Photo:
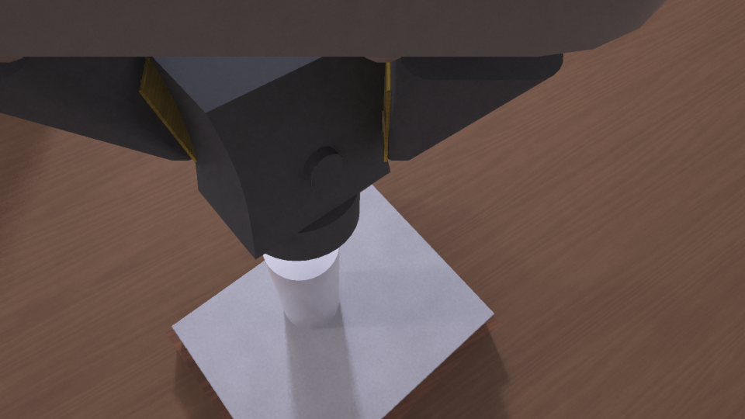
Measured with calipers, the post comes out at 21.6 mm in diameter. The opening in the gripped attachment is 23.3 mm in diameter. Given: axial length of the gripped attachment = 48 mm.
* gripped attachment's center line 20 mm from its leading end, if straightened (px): x=294, y=166
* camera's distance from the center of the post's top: 13.5 cm
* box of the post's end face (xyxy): [261, 209, 339, 280]
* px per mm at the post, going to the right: 3.6
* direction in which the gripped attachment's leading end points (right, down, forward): [-0.02, 0.60, 0.80]
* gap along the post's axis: 22.8 mm

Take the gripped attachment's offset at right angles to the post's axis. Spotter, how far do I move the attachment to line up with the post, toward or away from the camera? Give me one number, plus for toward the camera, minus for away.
-1.6 mm

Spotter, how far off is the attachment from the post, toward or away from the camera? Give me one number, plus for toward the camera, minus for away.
+1.6 mm
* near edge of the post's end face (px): x=306, y=279
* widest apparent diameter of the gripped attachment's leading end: 118 px
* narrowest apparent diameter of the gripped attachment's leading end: 93 px

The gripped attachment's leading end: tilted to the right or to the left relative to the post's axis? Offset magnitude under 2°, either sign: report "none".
none
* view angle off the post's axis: 23°
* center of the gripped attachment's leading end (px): x=301, y=211
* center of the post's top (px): x=300, y=243

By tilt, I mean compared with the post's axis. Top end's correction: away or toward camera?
toward

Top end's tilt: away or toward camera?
away
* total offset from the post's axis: 2.2 mm
